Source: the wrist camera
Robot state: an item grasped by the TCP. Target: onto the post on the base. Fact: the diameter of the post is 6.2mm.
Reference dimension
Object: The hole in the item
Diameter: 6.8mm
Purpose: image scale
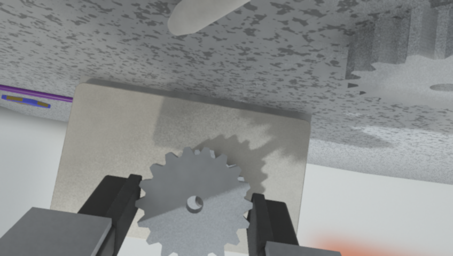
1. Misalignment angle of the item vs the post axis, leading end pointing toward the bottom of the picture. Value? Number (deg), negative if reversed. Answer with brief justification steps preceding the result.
Leading end at (195, 201)
10 mm back along its center line: (194, 204)
If it were straight, that would be at (194, 204)
The difference has a component of 0.1 px toward the bottom of the picture
At about 2.63 px/mm, that's 0.1 / 2.63 = 0.0 mm
Its back end leans asin(0.0 / 10) = 0° that way
Answer: 0
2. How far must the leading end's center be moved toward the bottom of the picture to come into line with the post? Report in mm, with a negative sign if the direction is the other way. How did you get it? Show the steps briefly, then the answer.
Leading end at (195, 201), post at (202, 200)
Gap along the axis ≈ 3.9 mm
Pushed straight on, it lands at (195, 199)
Its miss has a component of 1.0 px toward the top of the picture
Scale that way ≈ 2.36 px/mm
Offset = 1.0 / 2.36 = 0.4 mm
Answer: 0.4
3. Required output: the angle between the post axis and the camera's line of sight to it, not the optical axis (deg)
8°
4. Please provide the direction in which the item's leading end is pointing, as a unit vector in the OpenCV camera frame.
[-0.07, 0.08, 0.99]
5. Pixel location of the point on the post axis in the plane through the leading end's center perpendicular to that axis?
(202, 201)
